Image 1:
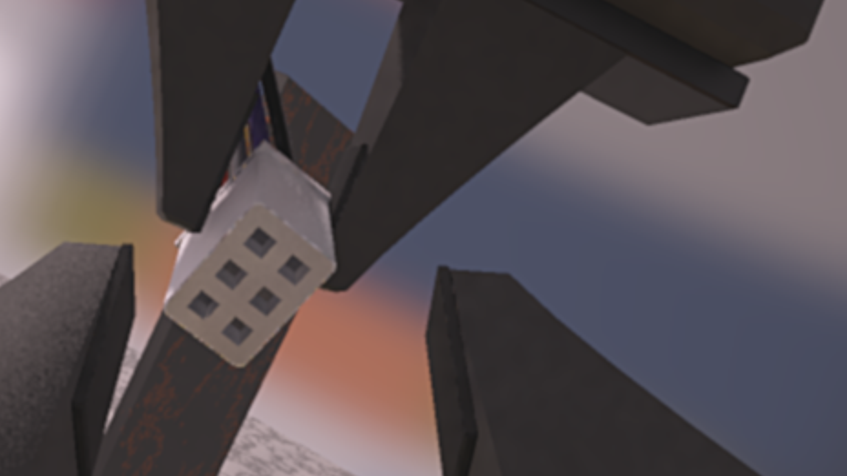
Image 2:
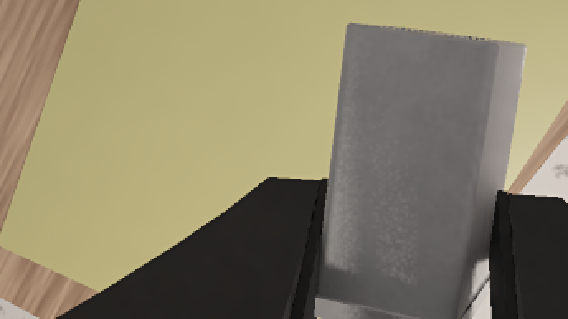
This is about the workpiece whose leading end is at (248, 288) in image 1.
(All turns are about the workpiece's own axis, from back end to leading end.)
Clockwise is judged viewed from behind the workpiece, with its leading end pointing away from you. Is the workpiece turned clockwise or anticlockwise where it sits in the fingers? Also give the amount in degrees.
anticlockwise, 14 degrees
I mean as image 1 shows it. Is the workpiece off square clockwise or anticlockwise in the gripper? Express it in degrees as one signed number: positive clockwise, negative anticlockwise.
+14
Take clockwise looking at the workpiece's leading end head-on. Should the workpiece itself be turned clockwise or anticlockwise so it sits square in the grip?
anticlockwise
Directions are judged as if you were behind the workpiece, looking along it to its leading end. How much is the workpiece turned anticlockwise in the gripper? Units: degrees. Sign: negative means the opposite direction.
+14
